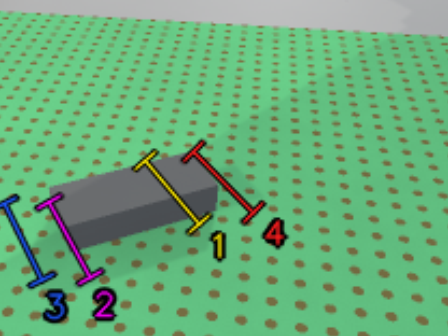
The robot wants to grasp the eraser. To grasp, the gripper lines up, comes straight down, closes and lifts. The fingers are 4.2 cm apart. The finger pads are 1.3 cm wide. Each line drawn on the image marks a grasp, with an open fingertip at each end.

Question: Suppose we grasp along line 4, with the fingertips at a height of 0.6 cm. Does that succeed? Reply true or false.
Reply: false
